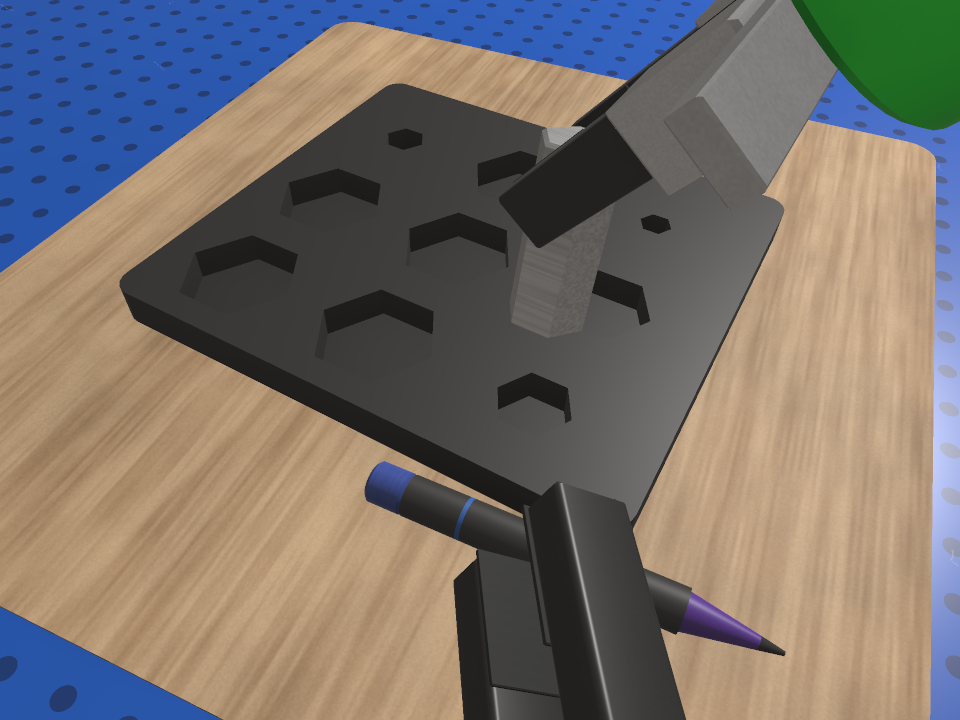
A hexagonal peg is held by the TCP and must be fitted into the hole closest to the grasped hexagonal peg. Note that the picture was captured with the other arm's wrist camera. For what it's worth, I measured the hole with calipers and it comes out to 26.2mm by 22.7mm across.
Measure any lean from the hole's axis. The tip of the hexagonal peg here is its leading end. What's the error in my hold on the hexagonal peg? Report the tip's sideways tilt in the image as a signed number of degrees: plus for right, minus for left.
-5°
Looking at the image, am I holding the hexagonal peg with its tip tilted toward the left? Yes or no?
Yes
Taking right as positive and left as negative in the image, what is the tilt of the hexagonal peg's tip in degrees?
-5°
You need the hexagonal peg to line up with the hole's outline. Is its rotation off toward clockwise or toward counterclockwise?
It's off toward clockwise.
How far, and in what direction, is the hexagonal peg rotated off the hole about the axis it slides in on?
2 degrees clockwise
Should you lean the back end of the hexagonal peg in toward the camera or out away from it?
toward
